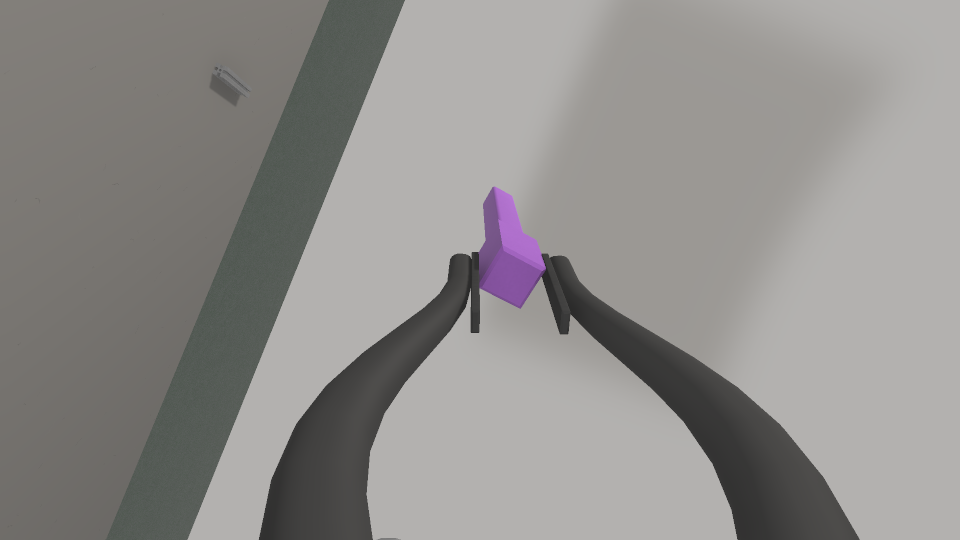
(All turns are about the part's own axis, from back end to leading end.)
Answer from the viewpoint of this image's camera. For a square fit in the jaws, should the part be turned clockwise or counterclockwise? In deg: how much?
28° counterclockwise
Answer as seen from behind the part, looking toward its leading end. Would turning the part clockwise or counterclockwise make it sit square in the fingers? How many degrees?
28° counterclockwise
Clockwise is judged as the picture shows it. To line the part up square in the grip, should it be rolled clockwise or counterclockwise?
counterclockwise
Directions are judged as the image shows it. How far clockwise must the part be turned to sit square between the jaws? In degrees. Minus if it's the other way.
-28
